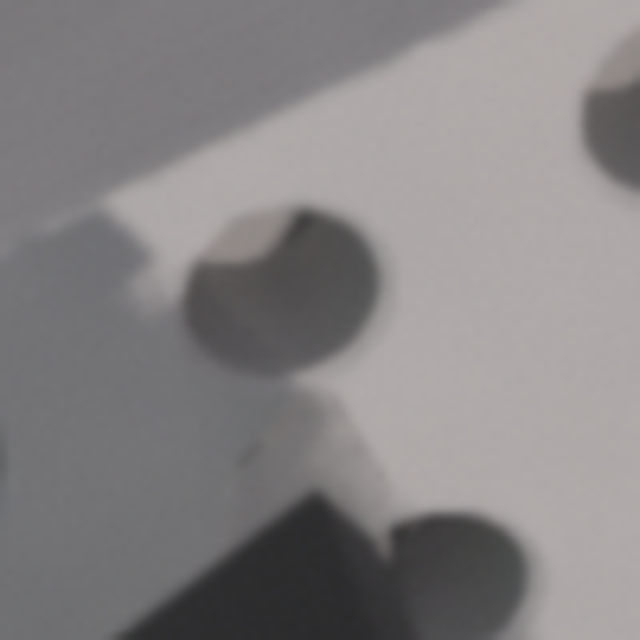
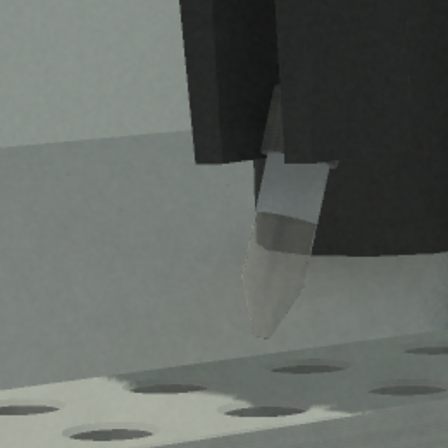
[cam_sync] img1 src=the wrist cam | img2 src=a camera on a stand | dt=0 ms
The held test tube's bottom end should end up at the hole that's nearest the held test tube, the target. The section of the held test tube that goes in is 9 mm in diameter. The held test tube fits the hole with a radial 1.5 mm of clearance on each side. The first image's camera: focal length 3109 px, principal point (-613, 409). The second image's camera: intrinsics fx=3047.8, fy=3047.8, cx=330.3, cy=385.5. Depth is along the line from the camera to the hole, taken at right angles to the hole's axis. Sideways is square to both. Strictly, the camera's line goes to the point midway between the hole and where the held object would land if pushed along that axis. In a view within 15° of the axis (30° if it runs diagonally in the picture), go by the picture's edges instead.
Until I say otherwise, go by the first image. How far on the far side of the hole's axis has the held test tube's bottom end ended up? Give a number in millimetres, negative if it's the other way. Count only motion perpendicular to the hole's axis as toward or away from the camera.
1
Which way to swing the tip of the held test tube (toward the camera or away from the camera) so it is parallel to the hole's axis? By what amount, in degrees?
Away, 4°
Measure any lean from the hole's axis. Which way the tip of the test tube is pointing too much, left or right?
It points too much to the right.
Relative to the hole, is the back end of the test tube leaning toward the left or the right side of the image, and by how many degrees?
Toward the left side, 18 degrees
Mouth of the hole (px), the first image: (284, 300)
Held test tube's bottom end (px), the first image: (319, 400)
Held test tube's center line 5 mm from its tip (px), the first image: (313, 457)
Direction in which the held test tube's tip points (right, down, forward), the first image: [0.28, -0.66, 0.70]
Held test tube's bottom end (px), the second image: (260, 337)
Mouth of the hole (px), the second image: (264, 408)
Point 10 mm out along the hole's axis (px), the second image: (262, 339)
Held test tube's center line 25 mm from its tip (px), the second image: (296, 168)
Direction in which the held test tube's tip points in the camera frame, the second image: [-0.21, 0.98, -0.05]
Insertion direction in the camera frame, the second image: [0.02, 0.98, 0.17]
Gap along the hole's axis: 10 mm
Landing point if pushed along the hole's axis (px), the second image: (262, 407)
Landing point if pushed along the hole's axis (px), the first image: (284, 316)
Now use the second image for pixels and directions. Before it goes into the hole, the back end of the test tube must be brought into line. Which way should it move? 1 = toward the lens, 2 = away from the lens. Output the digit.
1
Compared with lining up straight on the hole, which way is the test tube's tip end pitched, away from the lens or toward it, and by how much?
Toward the lens, 12°
